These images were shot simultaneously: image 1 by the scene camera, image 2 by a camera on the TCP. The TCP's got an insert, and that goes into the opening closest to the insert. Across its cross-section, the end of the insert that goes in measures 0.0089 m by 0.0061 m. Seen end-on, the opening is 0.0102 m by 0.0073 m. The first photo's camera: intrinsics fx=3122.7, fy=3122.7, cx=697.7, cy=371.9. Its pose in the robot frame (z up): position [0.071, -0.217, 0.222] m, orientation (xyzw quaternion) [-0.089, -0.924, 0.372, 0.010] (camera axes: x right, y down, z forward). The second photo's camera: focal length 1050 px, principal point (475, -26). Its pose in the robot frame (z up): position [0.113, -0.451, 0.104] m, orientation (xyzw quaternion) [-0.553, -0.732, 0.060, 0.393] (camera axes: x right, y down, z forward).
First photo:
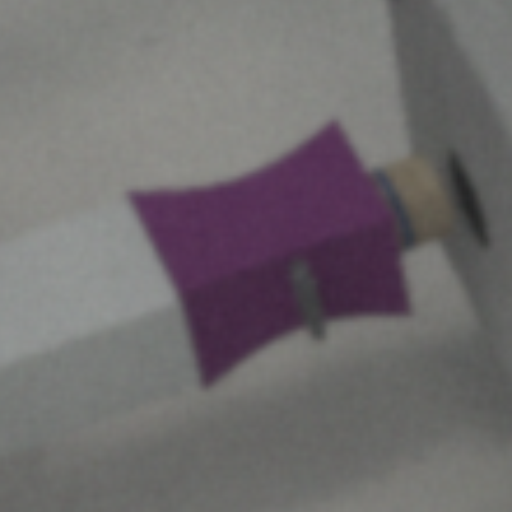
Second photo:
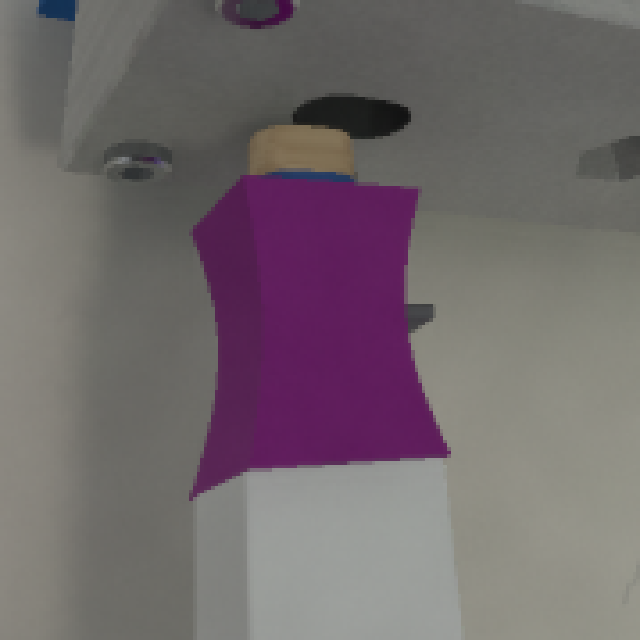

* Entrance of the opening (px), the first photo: (468, 199)
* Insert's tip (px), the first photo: (437, 193)
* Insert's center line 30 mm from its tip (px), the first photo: (124, 305)
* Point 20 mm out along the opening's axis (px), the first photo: (256, 266)
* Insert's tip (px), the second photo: (301, 140)
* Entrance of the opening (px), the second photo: (352, 117)
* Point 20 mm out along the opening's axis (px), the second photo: (365, 355)
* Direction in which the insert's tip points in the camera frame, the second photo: [-0.14, -0.84, 0.52]
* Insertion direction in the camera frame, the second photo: [-0.11, -0.83, 0.55]
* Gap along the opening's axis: 2 mm
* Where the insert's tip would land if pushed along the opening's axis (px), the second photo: (300, 121)
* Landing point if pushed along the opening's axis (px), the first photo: (455, 187)
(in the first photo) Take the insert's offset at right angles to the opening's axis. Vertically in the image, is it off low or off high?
High
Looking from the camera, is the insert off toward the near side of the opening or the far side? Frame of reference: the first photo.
Far side
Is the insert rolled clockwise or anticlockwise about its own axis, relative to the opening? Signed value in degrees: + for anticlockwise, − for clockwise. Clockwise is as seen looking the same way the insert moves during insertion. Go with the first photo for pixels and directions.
+1
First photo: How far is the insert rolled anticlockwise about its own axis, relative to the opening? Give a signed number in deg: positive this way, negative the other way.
+1
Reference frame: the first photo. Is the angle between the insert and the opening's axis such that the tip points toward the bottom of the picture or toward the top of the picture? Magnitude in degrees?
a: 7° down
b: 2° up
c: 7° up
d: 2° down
b
